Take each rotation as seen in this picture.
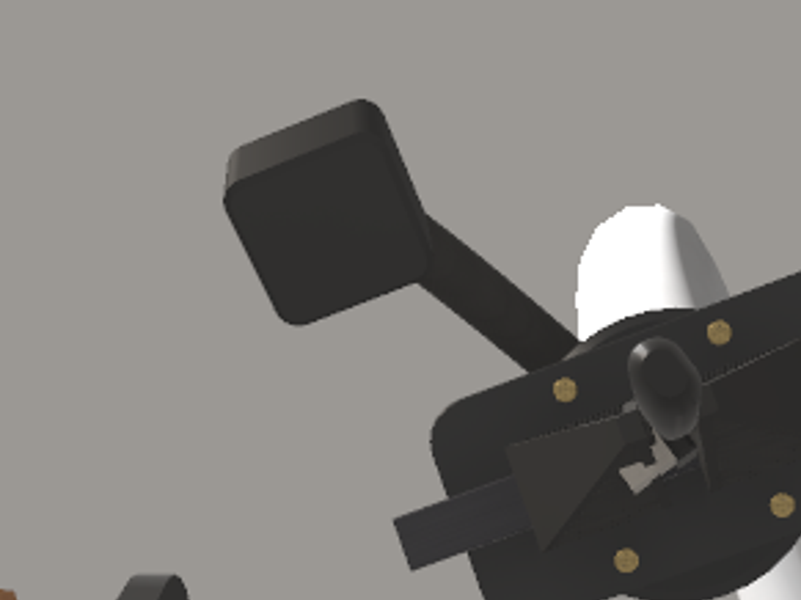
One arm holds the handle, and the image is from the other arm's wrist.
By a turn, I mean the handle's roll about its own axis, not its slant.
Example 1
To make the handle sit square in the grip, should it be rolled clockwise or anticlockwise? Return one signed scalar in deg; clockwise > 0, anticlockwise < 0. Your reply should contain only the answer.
17.1
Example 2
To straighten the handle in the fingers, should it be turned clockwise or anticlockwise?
clockwise
